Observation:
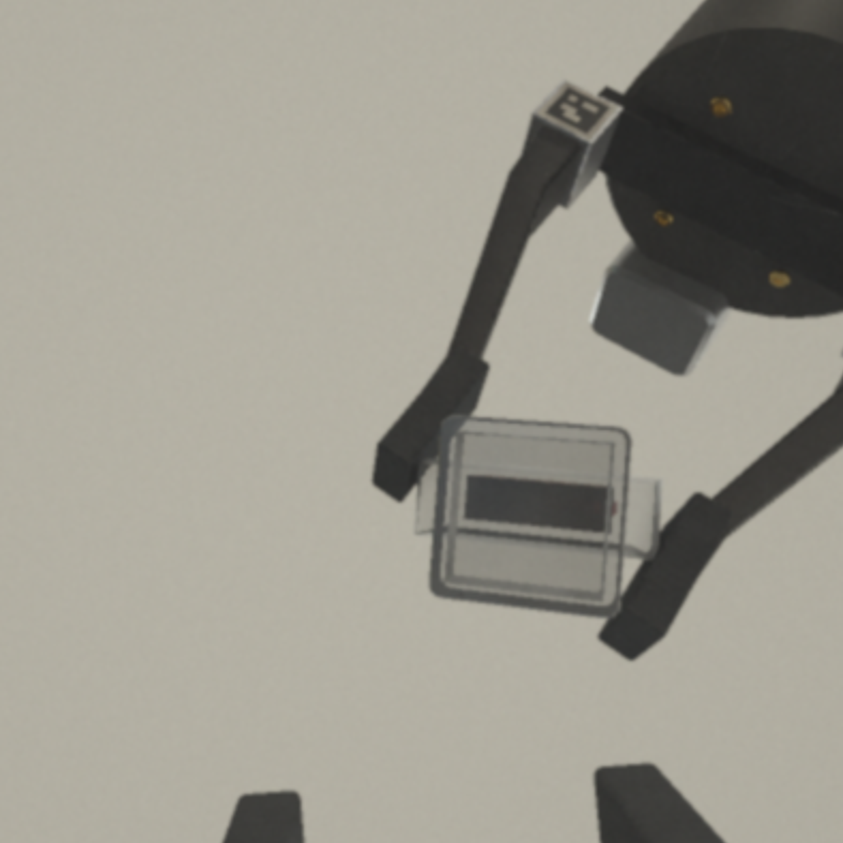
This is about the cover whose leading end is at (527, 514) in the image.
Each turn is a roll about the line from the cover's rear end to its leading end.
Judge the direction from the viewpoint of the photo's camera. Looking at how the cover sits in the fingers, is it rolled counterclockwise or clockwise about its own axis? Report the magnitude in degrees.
28° counterclockwise

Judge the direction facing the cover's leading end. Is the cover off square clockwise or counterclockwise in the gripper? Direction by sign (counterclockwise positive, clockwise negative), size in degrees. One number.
28

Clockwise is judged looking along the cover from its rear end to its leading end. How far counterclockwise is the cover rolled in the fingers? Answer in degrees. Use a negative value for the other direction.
-28
